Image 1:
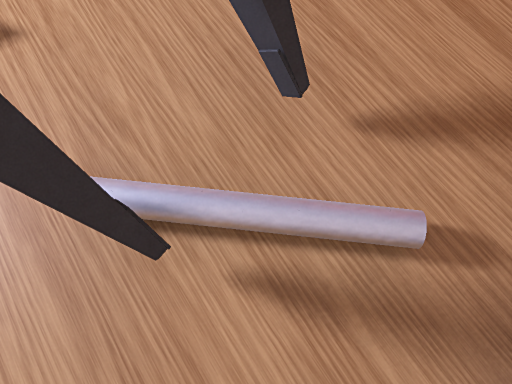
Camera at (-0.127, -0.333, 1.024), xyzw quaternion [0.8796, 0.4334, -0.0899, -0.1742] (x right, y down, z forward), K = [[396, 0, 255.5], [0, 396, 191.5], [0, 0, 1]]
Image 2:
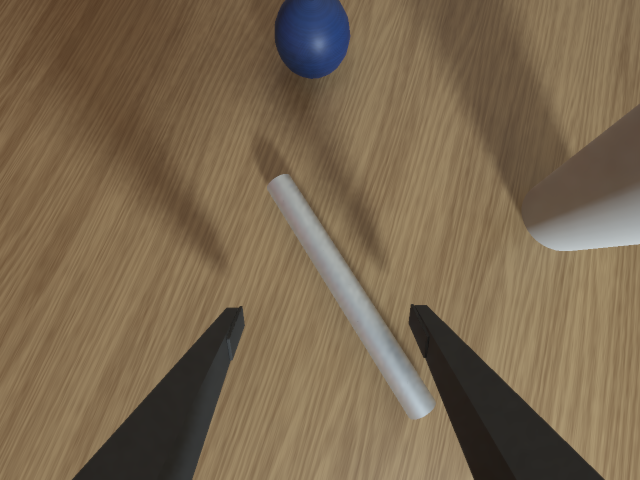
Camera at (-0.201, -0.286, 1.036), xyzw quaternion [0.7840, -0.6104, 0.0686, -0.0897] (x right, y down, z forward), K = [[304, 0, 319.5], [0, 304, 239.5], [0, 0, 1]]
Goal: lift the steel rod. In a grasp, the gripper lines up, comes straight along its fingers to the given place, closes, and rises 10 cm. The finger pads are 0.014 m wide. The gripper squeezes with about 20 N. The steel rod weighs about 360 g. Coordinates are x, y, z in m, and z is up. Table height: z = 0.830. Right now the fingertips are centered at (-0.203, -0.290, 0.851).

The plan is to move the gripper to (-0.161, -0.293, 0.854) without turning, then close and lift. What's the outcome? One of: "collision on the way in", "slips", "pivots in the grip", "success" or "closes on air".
closes on air
